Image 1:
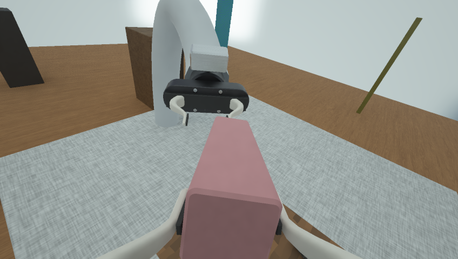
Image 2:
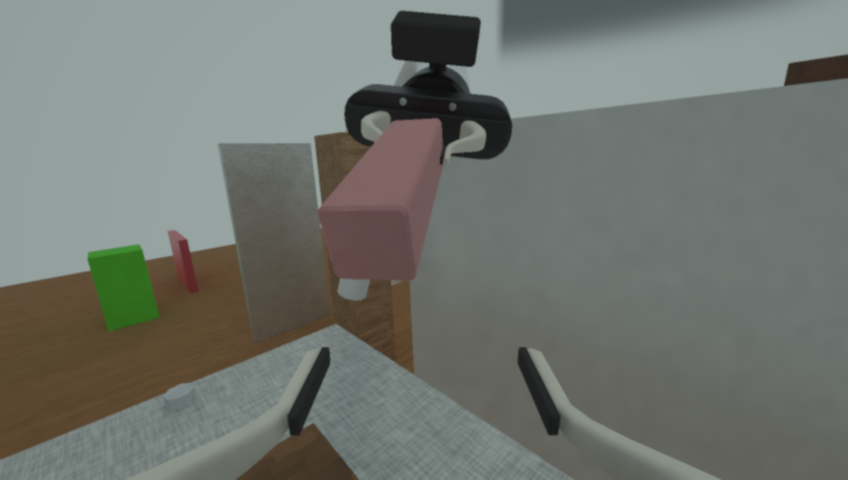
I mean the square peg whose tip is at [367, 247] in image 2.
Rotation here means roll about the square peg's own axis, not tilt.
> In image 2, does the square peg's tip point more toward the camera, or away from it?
toward
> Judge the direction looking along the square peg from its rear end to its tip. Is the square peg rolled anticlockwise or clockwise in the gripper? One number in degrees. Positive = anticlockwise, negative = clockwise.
-9
